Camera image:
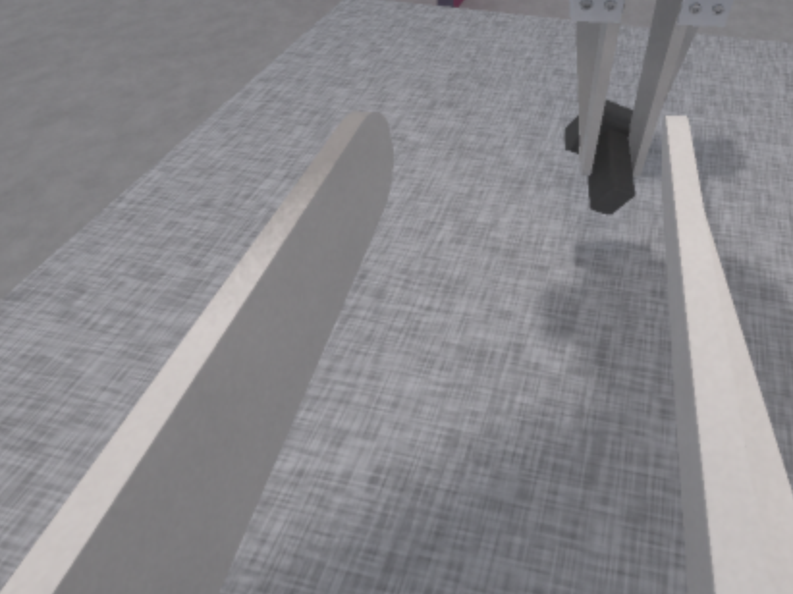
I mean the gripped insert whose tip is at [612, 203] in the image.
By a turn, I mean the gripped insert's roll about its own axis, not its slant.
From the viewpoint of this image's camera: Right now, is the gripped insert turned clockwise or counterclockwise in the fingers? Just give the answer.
clockwise
